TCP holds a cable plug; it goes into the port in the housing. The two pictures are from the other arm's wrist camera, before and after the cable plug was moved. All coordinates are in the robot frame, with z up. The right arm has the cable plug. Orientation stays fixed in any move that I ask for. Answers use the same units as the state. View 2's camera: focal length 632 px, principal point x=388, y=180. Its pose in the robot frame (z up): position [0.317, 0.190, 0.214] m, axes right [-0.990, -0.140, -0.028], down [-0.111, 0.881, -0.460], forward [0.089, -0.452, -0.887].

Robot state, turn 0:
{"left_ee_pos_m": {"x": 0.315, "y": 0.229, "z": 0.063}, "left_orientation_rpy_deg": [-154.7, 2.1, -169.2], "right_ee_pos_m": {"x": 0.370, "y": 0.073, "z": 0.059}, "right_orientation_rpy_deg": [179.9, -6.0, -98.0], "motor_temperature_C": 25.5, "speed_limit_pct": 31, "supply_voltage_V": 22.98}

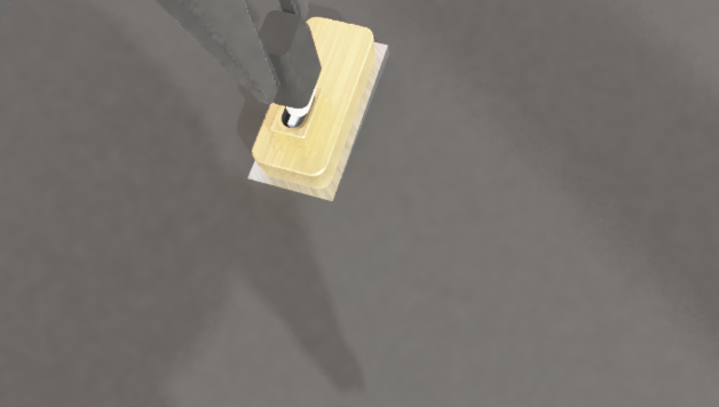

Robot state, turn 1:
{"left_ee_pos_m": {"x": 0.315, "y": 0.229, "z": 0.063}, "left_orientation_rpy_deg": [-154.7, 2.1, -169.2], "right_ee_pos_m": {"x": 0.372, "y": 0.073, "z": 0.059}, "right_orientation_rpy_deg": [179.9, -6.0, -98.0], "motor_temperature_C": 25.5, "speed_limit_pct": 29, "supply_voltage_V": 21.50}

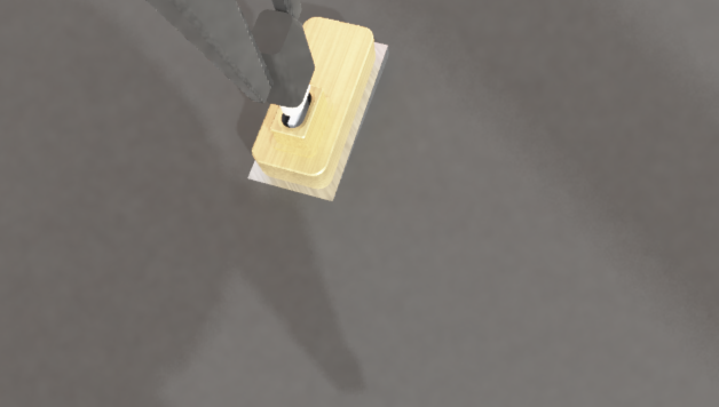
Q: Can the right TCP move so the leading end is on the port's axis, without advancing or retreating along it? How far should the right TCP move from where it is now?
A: {"x": 0.000, "y": 0.002, "z": 0.000}
